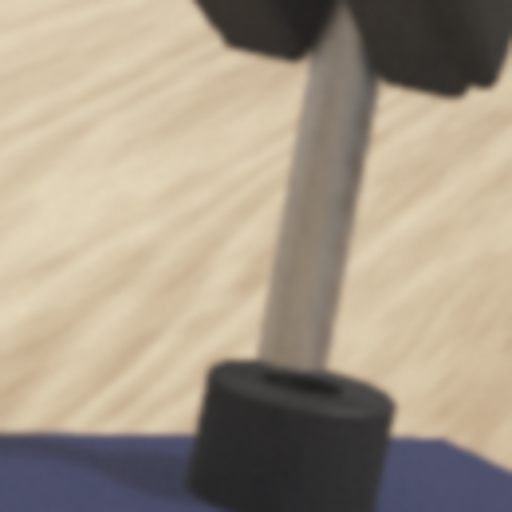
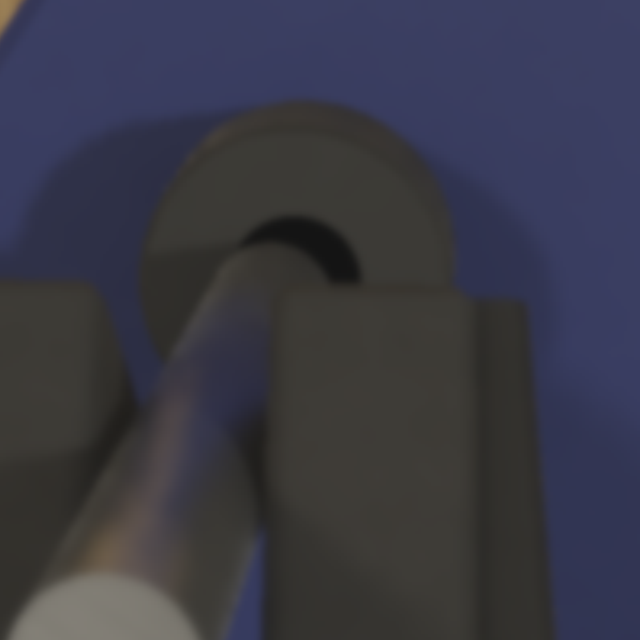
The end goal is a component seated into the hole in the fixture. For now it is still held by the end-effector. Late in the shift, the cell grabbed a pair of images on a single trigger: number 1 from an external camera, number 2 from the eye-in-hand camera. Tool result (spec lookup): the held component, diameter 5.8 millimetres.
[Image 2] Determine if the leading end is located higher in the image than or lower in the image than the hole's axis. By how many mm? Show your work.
Leading end at [271, 304], hole at [294, 282]
Gap along the axis ≈ 1.7 mm
Pushed straight in, it lands at [273, 297]
Its miss has a component of 15.3 px down in the image
Scale that way ≈ 20.95 px/mm
Offset = 15.3 / 20.95 = 0.7 mm
Final answer: lower, 0.7 mm
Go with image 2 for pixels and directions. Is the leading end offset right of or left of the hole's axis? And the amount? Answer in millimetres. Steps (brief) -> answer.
Leading end at [271, 304], hole at [294, 282]
Gap along the axis ≈ 1.7 mm
Pushed straight in, it lands at [273, 297]
Its miss has a component of 20.9 px left
Scale that way ≈ 20.83 px/mm
Offset = 20.9 / 20.83 = 1.0 mm
Final answer: left, 1.0 mm
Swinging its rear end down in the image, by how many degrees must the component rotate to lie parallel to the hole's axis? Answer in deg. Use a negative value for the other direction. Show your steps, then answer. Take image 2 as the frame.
Leading end at [271, 304]
50 mm back along its center line: [139, 599]
If it were straight, that would be at [167, 596]
The difference has a component of 3.8 px down in the image
At about 32.45 px/mm, that's 3.8 / 32.45 = 0.1 mm
Its rear end leans asin(0.1 / 50) = 0° that way
Final answer: 0
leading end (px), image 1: [292, 360]
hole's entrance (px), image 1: [302, 383]
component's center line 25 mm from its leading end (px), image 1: [349, 48]
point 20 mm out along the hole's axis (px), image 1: [353, 136]
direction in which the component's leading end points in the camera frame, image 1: [-0.14, 0.95, 0.27]
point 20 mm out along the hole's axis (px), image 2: [267, 367]
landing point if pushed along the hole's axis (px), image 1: [287, 381]
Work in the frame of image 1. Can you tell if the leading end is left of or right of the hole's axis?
left
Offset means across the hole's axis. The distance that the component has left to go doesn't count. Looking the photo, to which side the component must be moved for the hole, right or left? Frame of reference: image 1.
Right
